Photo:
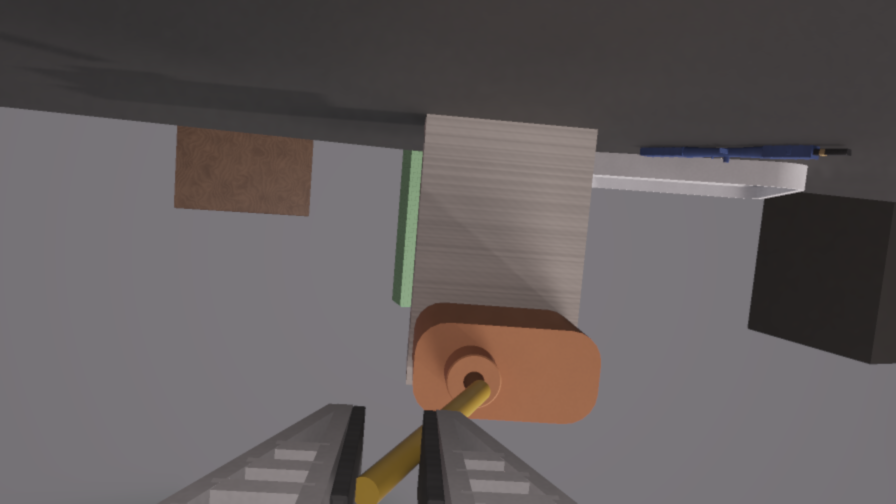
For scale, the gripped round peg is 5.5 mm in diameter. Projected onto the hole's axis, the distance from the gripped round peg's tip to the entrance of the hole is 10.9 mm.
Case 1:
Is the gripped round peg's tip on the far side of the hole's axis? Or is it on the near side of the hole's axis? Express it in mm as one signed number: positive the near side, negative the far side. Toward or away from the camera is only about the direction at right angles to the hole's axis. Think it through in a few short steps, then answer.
Tip at (480, 390), hole at (473, 381)
Gap along the axis ≈ 10.9 mm
Pushed straight in, it lands at (476, 377)
Its miss has a component of 3.2 px to the near side
Scale that way ≈ 3.46 px/mm
Offset = 3.2 / 3.46 = 0.9 mm
=> 0.9
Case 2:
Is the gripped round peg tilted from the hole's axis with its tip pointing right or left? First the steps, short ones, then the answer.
Tip at (480, 390)
50 mm back along its center line: (396, 464)
If it were straight, that would be at (510, 477)
The difference has a component of 105.4 px left
At about 5.4 px/mm, that's 105.4 / 5.4 = 19.5 mm
Its back end leans asin(19.5 / 50) = 23° that way, so its tip points right
=> Right
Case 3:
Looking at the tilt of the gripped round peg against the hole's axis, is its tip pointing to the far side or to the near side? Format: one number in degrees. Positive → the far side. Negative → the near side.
9
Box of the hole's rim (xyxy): [463, 371, 484, 392]
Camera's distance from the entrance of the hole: 17.9 cm
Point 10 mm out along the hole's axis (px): (477, 393)
